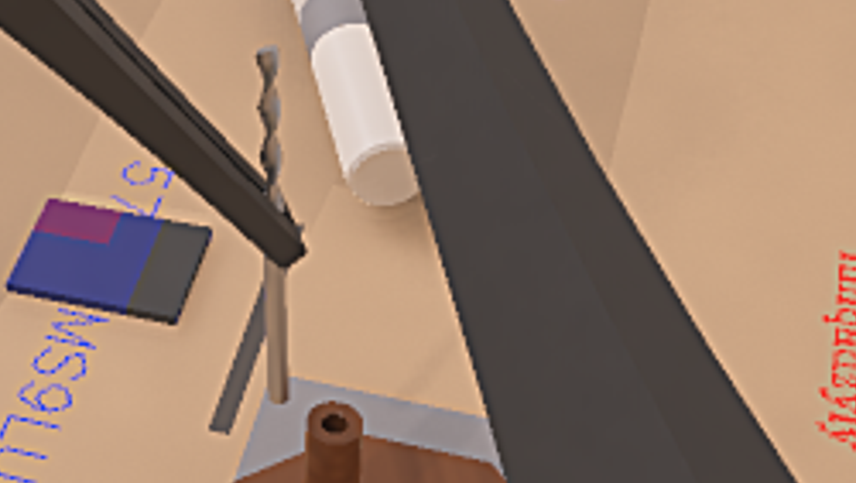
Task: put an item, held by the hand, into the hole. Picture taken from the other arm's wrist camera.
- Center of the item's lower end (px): (278,399)
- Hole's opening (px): (334,422)
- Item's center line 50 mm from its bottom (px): (269,110)
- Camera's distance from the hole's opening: 29.0 cm
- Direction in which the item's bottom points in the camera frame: [0.12, 0.84, 0.52]
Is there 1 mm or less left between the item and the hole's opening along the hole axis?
Yes
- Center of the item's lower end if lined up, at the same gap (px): (334,421)
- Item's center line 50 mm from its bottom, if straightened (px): (284,143)
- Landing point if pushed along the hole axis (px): (278,400)
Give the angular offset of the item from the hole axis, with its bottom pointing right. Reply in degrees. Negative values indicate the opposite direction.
3
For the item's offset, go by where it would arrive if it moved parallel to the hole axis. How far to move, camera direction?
4 mm toward the camera.
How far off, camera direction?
4 mm too far from the camera.
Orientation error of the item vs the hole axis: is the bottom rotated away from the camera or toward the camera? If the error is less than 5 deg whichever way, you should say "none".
Toward
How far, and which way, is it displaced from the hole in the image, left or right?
8 mm left
